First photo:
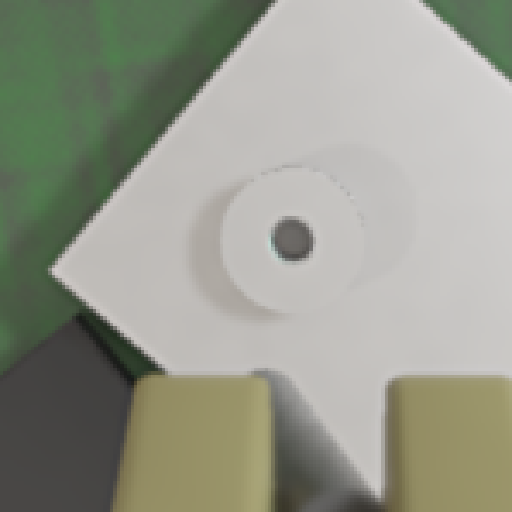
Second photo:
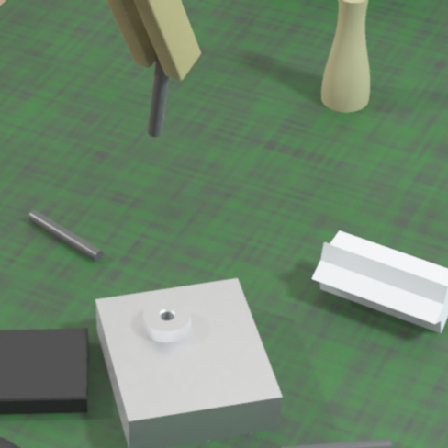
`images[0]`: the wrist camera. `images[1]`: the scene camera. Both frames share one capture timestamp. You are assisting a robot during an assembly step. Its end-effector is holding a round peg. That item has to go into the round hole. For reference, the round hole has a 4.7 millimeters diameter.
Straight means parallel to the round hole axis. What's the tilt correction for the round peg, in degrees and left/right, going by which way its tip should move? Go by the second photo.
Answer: 6.2° right

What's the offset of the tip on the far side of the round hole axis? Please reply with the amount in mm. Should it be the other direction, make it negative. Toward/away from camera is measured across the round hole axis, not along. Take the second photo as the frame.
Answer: -3.7

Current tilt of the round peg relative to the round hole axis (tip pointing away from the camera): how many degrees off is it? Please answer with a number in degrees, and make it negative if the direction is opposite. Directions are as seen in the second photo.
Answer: +4.4

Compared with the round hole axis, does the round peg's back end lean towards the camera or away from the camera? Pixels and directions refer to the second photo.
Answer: towards

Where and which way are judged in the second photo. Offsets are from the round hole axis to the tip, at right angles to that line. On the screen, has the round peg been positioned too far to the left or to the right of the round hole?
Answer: It has been positioned too far to the left.

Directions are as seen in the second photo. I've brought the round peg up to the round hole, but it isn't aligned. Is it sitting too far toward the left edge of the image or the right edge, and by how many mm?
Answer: The left edge, 3.0 mm

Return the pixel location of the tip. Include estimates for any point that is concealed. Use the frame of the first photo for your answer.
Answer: (265, 403)

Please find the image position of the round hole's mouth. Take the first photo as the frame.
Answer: (292, 241)

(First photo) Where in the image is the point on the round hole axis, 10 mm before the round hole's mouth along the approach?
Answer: (290, 248)

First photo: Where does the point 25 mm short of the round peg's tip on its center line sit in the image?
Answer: (313, 487)

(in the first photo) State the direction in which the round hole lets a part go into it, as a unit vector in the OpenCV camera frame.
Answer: [0.00, -0.17, 0.98]

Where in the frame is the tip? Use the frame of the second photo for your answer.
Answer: (154, 132)

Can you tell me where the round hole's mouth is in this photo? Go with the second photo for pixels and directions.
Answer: (167, 315)

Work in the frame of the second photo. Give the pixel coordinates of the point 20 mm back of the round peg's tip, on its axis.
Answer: (161, 79)

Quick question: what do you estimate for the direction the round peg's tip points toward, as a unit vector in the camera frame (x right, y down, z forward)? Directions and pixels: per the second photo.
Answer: [-0.08, 0.67, 0.74]

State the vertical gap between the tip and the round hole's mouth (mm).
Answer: 77.8 mm

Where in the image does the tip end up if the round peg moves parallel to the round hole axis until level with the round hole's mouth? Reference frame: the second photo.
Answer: (158, 322)

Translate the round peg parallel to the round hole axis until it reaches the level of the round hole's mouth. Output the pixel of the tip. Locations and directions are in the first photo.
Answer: (291, 284)
